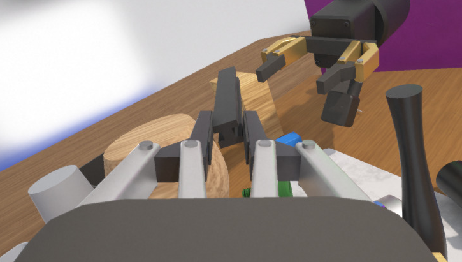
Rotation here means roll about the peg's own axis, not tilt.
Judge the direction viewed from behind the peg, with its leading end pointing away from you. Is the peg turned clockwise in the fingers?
No

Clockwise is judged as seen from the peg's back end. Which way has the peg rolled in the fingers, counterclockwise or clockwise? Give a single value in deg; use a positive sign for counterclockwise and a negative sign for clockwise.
19

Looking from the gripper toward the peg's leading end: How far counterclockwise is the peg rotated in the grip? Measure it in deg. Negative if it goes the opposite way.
19
